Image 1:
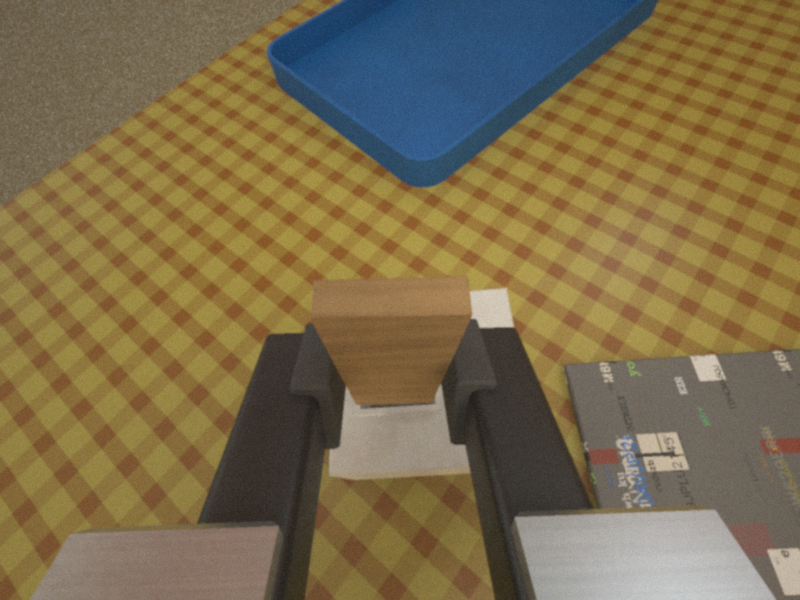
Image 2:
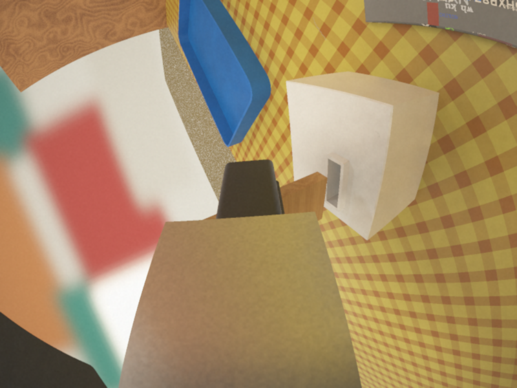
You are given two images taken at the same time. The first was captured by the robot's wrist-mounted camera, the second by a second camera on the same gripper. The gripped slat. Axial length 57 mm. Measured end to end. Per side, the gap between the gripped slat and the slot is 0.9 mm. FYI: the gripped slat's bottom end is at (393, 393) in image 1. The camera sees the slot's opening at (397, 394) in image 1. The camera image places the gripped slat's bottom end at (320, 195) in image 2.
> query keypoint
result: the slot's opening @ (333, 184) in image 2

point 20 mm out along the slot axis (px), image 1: (391, 374)
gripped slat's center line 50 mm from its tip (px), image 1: (391, 319)
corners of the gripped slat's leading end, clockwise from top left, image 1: (356, 385), (430, 382), (431, 402), (356, 405)
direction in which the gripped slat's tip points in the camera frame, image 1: [0.00, 0.41, 0.91]
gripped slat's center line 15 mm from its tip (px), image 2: (288, 211)
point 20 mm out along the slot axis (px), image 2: (293, 205)
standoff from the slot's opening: 0.85 cm
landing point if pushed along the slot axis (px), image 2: (336, 187)
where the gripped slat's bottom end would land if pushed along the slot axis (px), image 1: (396, 400)

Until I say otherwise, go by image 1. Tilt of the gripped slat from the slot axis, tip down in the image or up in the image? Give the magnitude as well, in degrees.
up, 1.3°

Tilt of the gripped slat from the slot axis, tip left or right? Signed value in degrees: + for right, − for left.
-3.9

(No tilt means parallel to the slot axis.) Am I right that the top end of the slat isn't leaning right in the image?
No

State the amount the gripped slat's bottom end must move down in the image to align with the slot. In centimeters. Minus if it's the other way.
-0.18

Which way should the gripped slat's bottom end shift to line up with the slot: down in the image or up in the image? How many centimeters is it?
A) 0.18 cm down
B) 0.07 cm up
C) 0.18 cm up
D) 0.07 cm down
C

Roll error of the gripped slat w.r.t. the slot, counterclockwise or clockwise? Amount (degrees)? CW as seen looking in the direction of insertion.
clockwise, 1.1°

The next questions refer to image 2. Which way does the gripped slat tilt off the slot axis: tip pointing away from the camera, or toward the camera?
away

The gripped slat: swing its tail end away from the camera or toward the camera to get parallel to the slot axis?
away
